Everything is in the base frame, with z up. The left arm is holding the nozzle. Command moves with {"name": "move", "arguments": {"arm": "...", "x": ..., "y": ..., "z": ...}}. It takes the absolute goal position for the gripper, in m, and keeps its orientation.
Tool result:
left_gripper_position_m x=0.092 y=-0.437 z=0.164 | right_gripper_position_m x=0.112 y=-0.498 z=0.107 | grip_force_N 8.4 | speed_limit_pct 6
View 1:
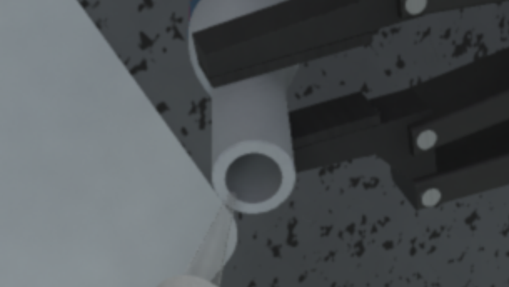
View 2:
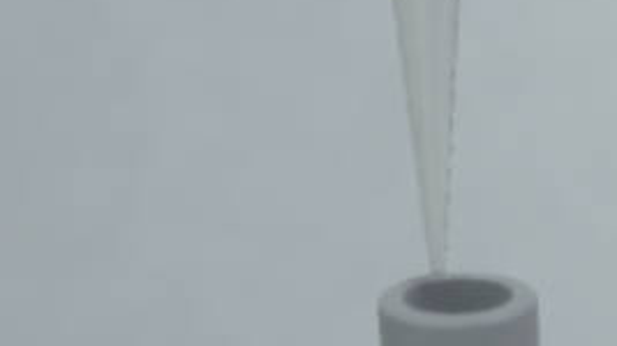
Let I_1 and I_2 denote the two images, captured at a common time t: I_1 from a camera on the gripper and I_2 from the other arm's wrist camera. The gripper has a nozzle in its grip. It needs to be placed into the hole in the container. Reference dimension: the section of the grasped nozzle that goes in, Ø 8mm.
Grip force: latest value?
8.4 N

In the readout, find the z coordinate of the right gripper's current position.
0.107

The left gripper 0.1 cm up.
{"name": "move", "arguments": {"arm": "left", "x": 0.092, "y": -0.437, "z": 0.165}}
